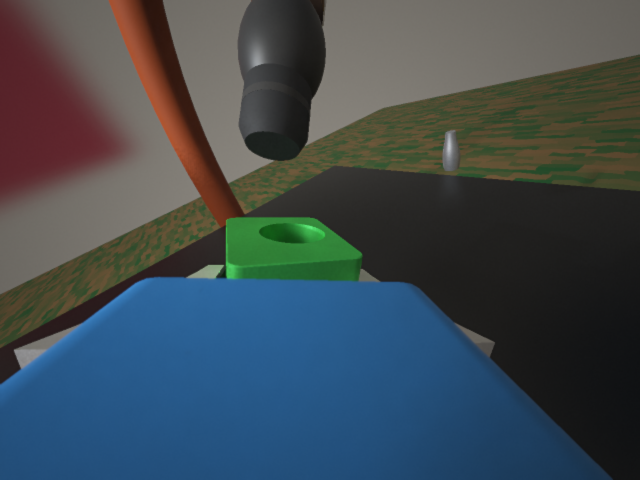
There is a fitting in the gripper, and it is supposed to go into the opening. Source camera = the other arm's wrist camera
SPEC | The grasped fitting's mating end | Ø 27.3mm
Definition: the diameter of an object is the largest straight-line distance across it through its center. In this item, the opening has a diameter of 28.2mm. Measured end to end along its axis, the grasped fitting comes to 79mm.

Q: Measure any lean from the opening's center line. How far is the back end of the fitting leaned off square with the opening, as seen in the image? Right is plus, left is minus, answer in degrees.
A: 3°
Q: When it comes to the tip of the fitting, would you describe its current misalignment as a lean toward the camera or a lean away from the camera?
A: Toward
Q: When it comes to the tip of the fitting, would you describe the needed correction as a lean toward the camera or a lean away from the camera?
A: Away
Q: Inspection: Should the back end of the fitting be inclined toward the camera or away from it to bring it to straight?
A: The back end should be inclined 27° toward the camera.
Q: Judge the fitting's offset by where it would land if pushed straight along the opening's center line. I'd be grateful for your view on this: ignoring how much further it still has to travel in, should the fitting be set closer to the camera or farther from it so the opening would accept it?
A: closer
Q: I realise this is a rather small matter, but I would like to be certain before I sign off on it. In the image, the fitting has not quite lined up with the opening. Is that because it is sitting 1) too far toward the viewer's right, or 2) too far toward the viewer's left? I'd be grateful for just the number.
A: 2
